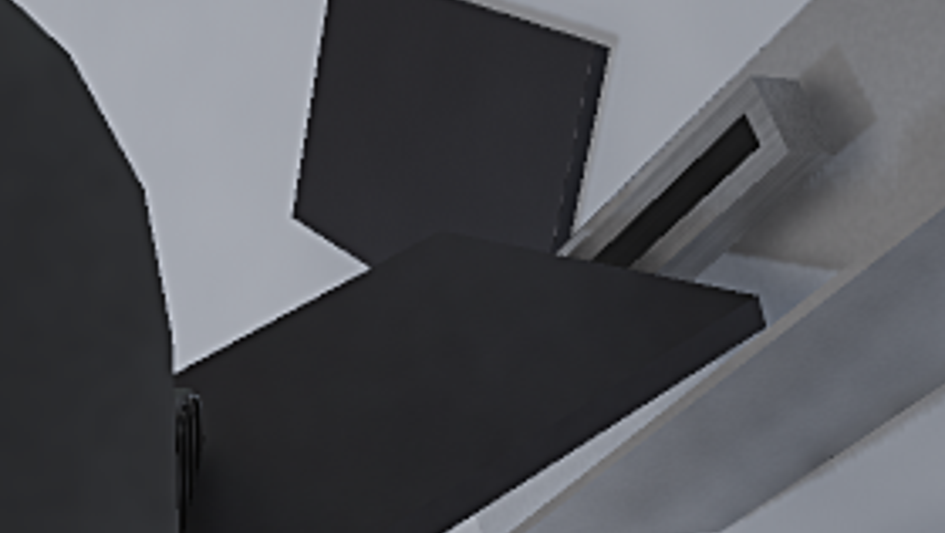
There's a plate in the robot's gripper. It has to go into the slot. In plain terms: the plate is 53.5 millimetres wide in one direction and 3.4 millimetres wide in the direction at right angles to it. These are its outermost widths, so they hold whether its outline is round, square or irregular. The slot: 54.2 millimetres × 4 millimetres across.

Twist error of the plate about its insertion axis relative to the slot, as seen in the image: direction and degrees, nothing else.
clockwise 39°
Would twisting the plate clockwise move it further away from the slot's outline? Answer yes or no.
Yes
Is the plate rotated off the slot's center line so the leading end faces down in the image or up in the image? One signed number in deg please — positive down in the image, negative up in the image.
-26
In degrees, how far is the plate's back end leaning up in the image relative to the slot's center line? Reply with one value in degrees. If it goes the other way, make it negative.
-26
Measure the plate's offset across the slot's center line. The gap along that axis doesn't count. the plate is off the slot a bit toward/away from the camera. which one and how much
toward, 1.2 mm
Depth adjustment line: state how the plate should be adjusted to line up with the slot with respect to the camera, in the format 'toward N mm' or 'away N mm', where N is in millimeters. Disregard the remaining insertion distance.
away 1.2 mm
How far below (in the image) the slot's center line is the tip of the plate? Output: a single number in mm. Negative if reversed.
-0.3
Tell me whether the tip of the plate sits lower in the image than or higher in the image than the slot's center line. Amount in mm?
0.3 mm higher
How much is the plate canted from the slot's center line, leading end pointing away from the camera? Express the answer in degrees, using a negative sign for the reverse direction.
-4
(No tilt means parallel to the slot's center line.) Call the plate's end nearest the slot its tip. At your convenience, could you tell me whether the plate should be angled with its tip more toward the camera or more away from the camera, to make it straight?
Away
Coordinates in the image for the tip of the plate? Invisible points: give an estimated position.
[583, 271]
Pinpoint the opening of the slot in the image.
[599, 273]
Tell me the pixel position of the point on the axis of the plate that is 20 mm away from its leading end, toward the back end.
[438, 355]
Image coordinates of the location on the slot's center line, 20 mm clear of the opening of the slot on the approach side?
[449, 274]
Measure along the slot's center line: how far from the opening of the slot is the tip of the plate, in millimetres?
3.3 mm
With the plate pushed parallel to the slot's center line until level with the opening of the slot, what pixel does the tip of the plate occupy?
[606, 271]
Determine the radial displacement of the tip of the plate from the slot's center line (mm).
1.3
